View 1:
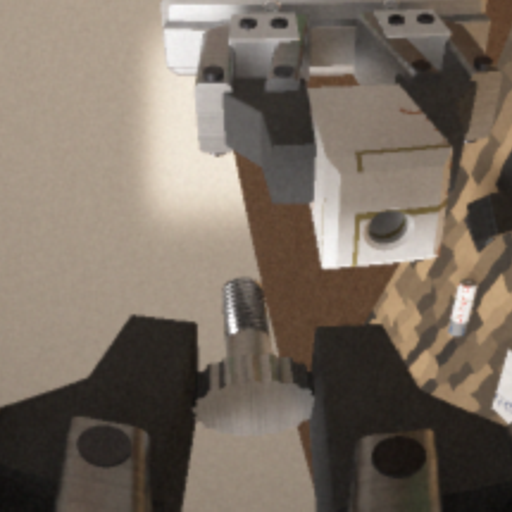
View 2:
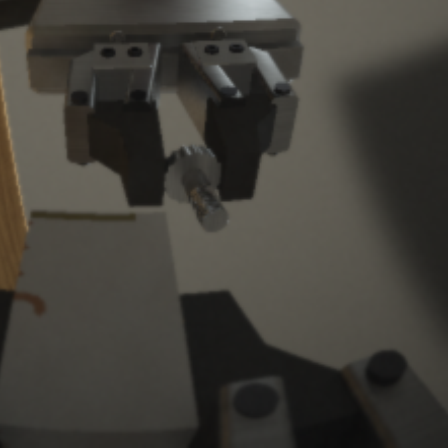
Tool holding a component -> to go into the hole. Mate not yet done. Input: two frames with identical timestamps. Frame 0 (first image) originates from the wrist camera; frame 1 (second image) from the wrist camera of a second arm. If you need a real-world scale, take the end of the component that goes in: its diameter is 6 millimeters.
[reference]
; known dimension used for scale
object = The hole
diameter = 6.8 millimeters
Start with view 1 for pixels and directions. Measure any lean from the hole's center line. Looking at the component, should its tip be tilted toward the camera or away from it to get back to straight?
away
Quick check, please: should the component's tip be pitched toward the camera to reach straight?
No
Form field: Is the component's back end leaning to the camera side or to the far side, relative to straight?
The back end leans 8° to the far side.
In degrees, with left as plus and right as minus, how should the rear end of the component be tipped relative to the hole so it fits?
+4°
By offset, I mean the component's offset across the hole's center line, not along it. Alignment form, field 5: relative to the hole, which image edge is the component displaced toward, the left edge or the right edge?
Left edge
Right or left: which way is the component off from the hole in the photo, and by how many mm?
Left, 23.3 mm
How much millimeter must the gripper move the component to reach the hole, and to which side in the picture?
23.3 mm to the right
